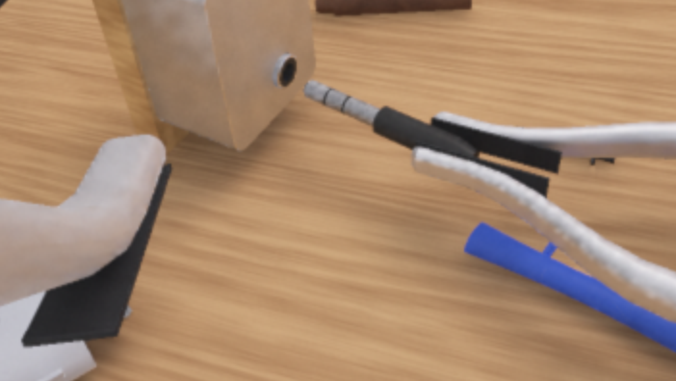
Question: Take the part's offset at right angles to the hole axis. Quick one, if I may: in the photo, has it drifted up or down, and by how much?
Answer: Down, 2.9 mm

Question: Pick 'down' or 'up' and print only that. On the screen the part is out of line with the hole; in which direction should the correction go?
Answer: up

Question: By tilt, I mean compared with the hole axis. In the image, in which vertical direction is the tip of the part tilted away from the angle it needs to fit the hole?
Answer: Up

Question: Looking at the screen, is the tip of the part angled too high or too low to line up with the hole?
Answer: Too high

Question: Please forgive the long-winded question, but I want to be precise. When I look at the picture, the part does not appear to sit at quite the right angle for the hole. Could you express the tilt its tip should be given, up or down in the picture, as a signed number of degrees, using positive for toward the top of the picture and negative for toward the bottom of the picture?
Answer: -4°

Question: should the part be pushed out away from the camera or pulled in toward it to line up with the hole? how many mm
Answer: pushed out away from the camera, 2.4 mm

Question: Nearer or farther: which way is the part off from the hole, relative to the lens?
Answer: Nearer

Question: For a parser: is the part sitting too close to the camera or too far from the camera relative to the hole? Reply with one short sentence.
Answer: It is too close to the camera.

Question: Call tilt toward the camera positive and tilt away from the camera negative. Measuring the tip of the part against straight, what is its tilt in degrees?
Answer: -4°

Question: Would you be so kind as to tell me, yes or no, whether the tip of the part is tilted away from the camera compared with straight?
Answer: Yes

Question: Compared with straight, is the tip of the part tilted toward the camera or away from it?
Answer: The tip is tilted 4° away from the camera.
